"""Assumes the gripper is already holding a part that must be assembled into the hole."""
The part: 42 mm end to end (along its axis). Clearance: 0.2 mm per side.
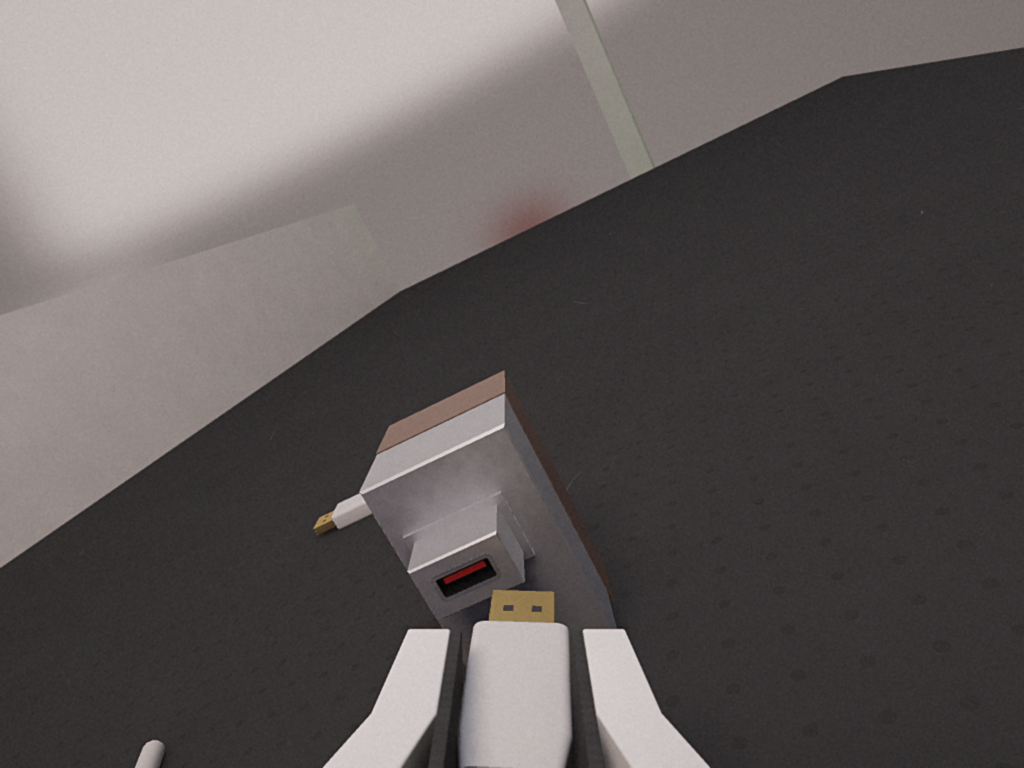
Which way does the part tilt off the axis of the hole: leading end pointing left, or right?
Right
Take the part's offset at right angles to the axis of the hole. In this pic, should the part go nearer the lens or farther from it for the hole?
Farther
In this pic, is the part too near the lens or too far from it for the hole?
Too near
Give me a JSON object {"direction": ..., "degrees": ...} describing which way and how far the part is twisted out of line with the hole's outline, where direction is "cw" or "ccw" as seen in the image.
{"direction": "cw", "degrees": 26}
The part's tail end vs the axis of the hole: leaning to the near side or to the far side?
Far side
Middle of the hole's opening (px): (466, 577)
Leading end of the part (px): (523, 600)
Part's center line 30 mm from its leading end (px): (516, 719)
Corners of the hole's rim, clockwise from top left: (435, 580), (487, 556), (497, 575), (445, 598)
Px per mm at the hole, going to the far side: 4.2
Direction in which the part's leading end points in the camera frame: [0.05, -0.31, 0.95]
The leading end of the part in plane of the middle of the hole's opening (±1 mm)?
No
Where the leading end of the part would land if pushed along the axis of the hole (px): (522, 567)
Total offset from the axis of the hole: 12.0 mm
